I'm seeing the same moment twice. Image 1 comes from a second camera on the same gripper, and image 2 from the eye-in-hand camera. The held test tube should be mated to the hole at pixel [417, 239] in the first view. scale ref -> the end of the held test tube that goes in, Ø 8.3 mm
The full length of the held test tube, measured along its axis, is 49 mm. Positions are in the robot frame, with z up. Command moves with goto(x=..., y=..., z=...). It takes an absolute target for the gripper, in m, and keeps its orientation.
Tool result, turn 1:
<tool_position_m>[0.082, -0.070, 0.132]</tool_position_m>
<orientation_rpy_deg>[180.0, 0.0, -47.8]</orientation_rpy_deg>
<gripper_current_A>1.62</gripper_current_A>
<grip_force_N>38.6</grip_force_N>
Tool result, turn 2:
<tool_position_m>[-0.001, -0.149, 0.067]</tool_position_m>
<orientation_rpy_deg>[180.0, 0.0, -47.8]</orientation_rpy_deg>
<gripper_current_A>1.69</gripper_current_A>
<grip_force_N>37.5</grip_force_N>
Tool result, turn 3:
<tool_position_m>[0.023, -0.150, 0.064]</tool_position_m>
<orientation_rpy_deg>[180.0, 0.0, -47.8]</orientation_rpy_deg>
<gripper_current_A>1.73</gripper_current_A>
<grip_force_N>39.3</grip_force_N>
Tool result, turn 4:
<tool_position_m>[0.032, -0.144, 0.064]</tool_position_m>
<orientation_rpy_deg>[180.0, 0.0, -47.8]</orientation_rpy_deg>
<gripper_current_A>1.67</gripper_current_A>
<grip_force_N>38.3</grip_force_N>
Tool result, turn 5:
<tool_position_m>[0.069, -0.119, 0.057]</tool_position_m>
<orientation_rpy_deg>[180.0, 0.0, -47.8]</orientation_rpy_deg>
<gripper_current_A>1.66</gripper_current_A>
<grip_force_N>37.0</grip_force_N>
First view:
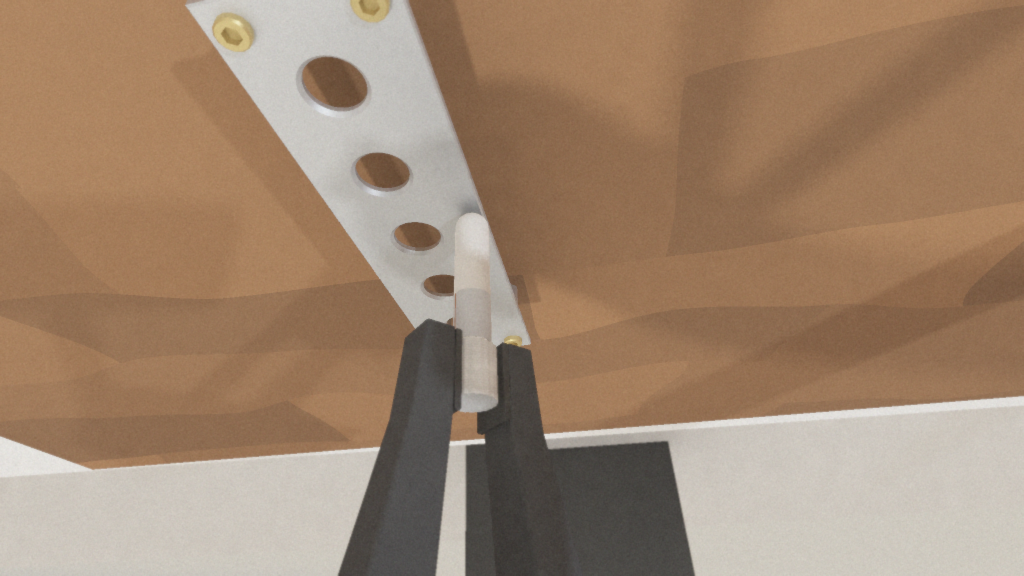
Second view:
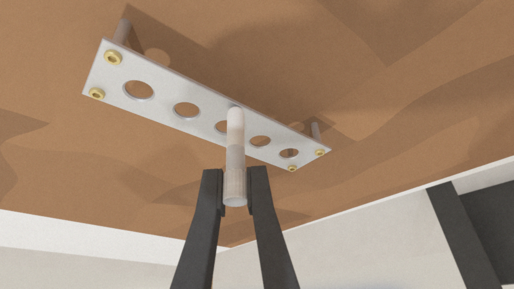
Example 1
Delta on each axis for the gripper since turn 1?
[-0.013, -0.049, -0.075]
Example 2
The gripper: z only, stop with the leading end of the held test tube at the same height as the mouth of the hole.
goto(x=0.069, y=-0.119, z=0.057)
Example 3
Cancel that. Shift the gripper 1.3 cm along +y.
goto(x=0.069, y=-0.106, z=0.057)
